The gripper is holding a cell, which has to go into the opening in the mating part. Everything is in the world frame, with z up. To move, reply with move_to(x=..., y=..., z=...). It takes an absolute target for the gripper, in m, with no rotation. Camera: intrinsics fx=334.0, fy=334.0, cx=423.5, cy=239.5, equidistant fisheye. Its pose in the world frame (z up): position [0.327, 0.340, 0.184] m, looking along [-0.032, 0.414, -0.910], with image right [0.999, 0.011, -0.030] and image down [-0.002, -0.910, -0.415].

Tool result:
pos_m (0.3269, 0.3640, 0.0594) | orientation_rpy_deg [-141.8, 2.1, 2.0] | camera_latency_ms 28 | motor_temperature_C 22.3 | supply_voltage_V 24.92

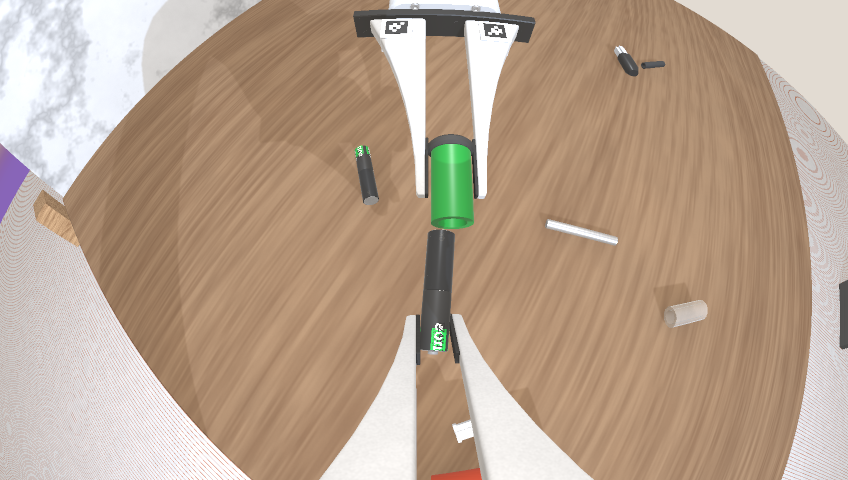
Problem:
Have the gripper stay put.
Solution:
move_to(x=0.3269, y=0.3640, z=0.0594)
